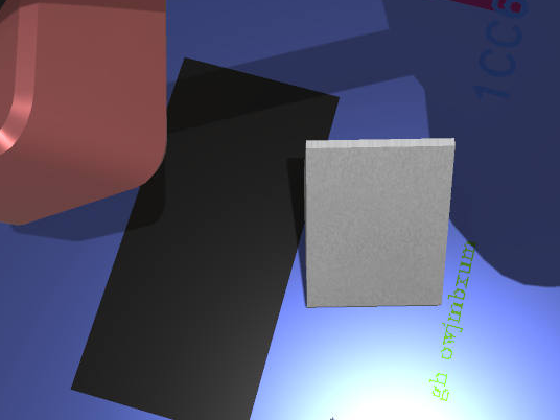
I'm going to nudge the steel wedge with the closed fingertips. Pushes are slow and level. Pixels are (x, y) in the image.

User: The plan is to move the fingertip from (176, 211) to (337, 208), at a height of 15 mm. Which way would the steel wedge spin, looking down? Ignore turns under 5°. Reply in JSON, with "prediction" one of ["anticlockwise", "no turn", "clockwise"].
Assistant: {"prediction": "no turn"}
